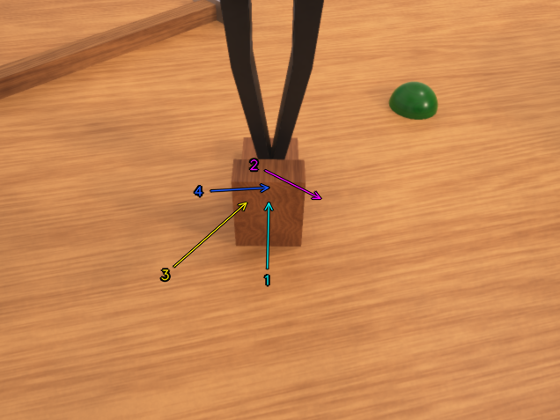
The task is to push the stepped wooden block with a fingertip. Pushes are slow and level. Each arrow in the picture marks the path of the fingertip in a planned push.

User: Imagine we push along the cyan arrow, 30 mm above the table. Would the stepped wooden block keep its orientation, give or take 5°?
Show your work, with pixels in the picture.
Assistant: The push goes from (267, 268) to (268, 202).
In the picture, it goes mostly up.
The center of mass is at (269, 190). Projected to the push's height, it's at (269, 171).
The push's line passes through the center of mass.
Pushing up, through the center of mass, slides it with almost no turn.
Answer: Yes.
